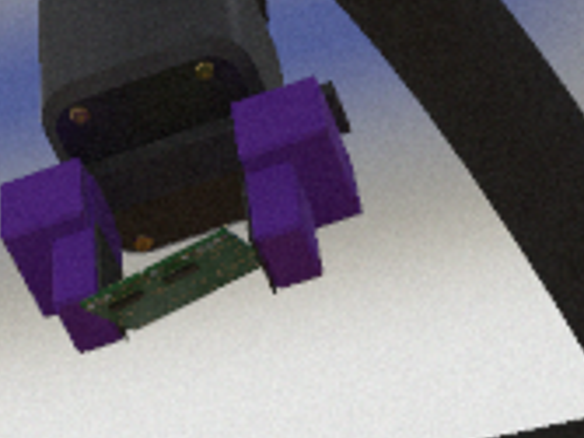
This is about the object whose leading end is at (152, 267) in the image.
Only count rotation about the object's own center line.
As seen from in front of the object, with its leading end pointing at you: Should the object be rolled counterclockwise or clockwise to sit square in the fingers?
clockwise
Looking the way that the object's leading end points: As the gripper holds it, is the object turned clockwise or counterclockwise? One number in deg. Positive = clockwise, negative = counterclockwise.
9
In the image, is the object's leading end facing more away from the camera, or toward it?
toward
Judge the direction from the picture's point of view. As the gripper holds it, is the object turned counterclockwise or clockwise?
counterclockwise
